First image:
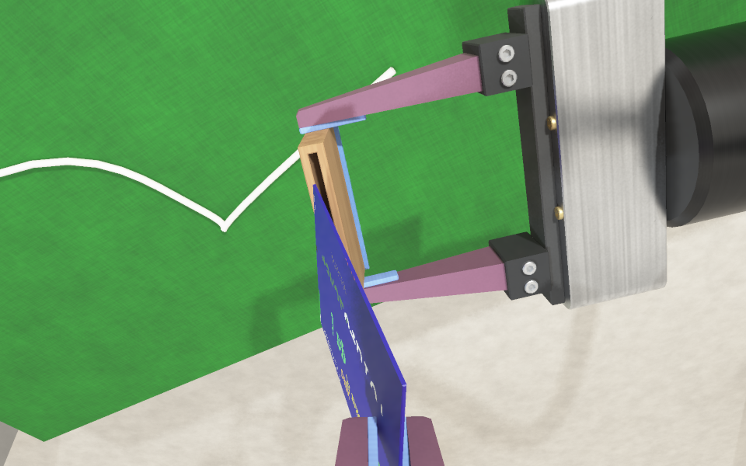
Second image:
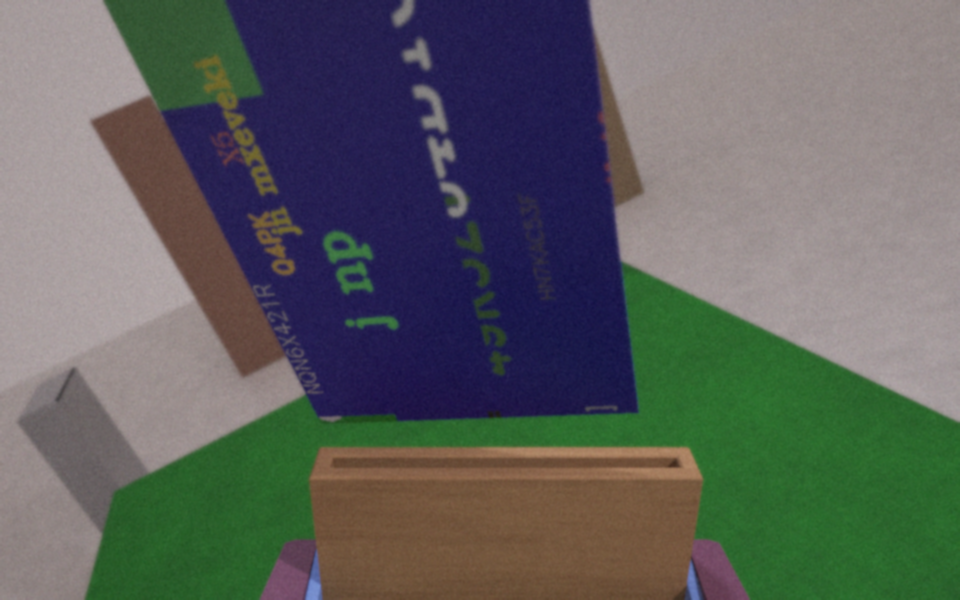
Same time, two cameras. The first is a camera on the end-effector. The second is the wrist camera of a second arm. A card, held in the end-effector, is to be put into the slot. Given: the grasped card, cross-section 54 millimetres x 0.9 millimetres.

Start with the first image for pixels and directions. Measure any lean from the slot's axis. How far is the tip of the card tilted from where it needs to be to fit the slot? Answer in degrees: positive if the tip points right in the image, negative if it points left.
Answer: -19°

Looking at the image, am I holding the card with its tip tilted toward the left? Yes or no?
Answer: Yes

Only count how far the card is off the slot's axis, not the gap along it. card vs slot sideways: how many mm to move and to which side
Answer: 3 mm, right

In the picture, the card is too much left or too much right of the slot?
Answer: Too much left

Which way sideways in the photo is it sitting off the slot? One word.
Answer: left

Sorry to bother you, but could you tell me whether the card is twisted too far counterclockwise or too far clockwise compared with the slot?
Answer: Clockwise

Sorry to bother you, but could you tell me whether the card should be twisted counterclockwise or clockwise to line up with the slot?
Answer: Counterclockwise

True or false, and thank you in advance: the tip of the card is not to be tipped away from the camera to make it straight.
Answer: False

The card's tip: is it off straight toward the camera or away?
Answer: Toward, by 6°.

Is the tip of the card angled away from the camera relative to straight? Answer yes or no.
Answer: no

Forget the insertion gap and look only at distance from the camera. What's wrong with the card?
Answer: Too far from the camera.

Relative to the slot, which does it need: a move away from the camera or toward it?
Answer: toward
